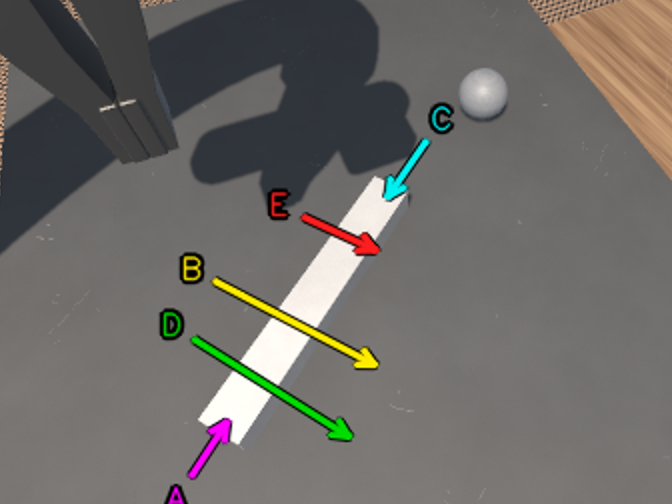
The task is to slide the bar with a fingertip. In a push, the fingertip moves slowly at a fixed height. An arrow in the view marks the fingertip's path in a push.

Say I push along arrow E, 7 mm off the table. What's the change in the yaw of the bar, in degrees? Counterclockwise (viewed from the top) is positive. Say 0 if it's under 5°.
-24
